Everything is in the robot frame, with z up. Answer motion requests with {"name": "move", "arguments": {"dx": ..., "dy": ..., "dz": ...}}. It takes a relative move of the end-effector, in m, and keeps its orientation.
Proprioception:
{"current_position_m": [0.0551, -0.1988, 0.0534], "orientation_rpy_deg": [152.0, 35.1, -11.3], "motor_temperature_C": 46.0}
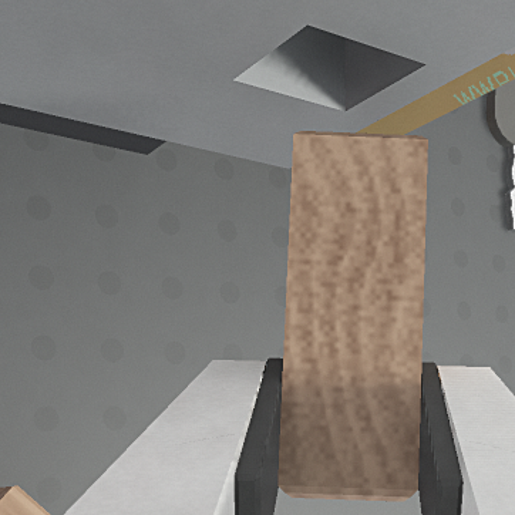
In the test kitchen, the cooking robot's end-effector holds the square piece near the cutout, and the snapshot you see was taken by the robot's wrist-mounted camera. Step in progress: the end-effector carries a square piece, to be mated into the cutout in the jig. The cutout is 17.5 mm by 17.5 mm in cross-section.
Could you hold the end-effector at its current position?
{"name": "move", "arguments": {"dx": 0.0000, "dy": 0.0000, "dz": 0.0000}}
